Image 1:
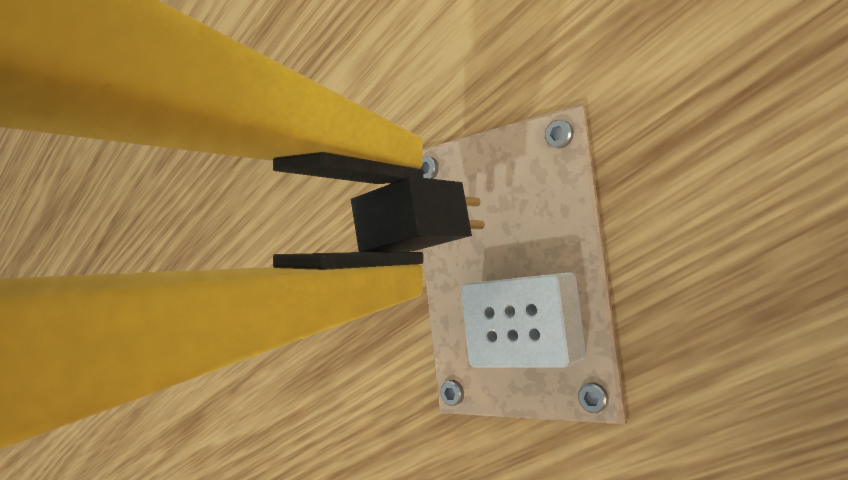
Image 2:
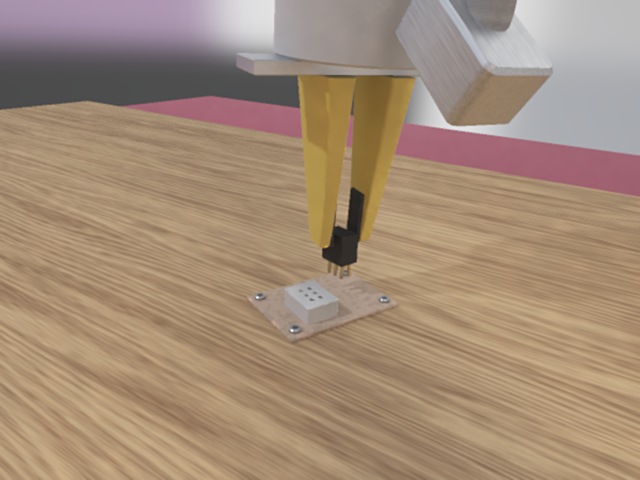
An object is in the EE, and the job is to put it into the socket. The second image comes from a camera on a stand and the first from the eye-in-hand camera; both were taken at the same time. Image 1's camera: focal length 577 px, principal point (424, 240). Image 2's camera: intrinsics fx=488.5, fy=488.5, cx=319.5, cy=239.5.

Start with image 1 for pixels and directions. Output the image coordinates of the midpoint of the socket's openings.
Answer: (510, 323)

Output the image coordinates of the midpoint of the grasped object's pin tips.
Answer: (460, 218)

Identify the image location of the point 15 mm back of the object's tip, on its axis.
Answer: (416, 217)

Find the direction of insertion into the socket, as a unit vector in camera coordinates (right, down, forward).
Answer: [0.61, -0.01, 0.80]

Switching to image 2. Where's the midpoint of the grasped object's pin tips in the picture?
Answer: (338, 274)

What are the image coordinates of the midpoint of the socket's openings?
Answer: (311, 293)

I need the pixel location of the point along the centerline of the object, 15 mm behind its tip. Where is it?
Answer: (339, 248)

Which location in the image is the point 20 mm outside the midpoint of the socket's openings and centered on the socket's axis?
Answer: (312, 258)

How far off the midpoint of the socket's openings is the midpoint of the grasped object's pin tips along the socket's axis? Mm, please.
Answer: 1 mm

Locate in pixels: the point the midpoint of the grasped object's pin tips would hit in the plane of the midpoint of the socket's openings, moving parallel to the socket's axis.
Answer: (338, 276)

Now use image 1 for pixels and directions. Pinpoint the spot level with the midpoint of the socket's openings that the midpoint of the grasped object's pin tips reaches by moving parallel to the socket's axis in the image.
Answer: (463, 218)

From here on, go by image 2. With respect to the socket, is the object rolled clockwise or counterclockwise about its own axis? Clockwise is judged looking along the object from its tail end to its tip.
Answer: Counterclockwise

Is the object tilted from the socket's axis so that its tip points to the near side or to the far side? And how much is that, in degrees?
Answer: Near side, 2°

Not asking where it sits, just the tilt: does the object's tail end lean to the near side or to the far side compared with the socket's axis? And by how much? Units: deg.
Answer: Far side, 2°

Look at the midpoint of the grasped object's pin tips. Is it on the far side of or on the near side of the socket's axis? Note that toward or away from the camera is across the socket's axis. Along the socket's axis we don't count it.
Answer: Far side

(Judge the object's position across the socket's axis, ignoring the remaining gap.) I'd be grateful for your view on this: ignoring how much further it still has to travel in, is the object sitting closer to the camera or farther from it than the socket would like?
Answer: farther

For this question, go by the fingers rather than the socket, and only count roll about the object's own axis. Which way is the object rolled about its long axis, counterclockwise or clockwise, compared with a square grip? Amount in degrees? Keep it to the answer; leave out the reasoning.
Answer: Counterclockwise, 12°

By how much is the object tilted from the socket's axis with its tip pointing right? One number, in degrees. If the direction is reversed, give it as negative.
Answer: 1
